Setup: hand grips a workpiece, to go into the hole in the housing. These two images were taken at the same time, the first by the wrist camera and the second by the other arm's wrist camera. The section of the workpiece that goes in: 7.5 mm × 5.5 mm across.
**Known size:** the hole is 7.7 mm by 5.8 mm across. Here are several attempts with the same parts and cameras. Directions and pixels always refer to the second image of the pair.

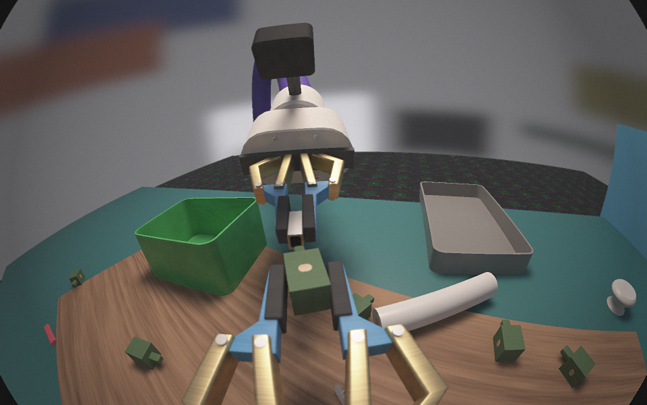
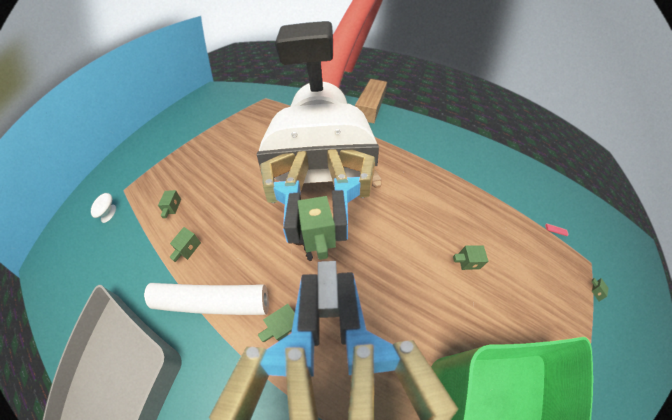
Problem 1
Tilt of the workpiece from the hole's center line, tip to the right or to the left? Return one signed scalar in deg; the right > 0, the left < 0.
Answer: +9
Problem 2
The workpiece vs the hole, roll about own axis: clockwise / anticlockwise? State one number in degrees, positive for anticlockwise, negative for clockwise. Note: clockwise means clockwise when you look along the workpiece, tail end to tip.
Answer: -1

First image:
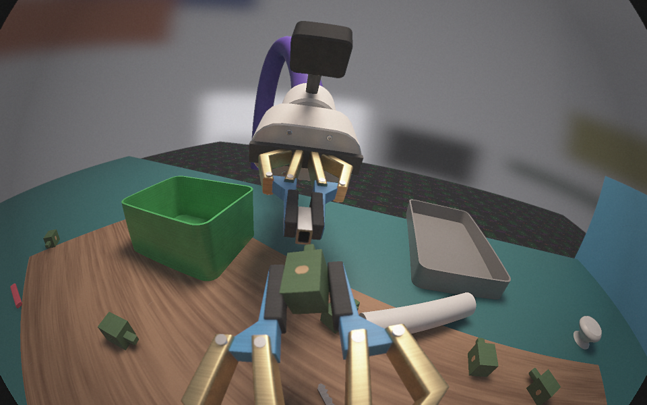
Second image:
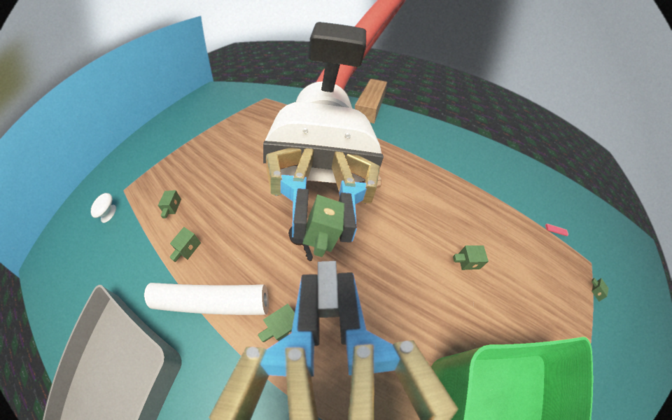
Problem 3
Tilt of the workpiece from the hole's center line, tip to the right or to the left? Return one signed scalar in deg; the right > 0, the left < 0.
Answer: -6
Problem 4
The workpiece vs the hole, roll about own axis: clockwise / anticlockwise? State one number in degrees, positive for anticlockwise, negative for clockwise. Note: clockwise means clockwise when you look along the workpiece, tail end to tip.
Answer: +22

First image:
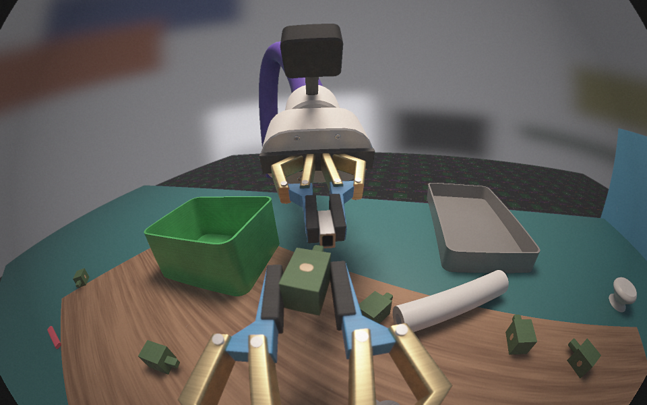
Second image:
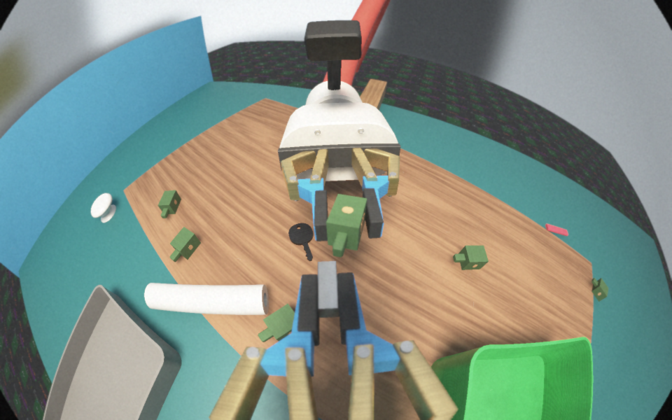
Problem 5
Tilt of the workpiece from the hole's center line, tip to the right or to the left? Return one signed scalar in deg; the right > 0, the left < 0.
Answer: -18
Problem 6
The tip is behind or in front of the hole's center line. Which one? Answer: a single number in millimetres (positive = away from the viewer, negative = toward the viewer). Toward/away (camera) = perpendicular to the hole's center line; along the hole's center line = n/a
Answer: -1
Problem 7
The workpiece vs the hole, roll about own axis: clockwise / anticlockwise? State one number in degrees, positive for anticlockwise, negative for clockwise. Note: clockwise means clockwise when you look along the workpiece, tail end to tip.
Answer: 0

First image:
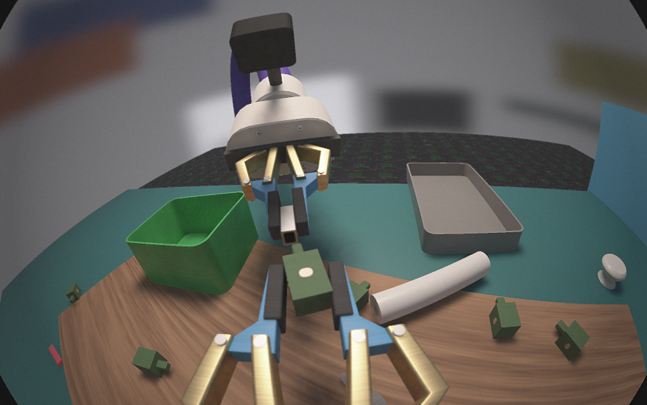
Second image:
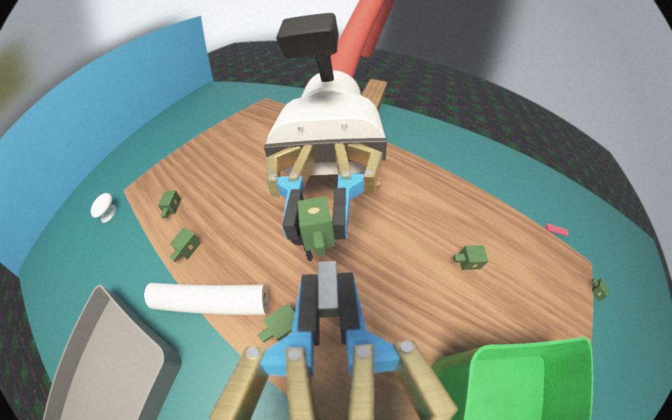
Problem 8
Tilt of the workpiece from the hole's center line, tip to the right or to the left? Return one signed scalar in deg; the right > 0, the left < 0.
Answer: +7
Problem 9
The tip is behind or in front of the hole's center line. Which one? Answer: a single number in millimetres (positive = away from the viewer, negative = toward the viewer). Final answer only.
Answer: -1
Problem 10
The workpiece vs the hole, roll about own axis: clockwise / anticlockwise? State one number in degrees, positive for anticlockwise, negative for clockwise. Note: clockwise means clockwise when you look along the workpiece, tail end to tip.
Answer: -3
